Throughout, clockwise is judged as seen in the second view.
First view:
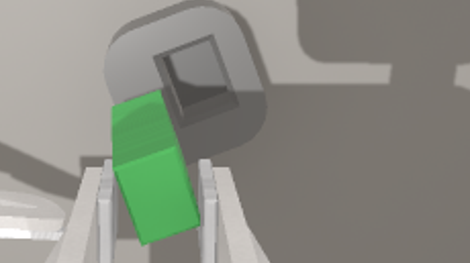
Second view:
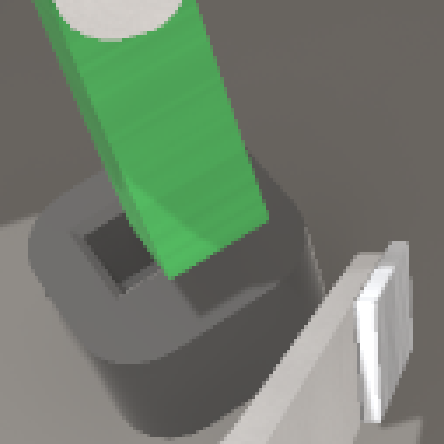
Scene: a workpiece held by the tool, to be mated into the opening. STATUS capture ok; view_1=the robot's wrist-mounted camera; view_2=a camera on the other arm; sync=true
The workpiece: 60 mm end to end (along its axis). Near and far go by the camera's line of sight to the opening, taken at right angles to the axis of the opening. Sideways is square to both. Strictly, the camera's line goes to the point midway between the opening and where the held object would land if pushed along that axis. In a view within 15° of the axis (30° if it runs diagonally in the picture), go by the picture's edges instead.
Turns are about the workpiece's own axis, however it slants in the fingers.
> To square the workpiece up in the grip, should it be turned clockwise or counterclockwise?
Clockwise
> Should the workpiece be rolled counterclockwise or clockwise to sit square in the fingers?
Clockwise
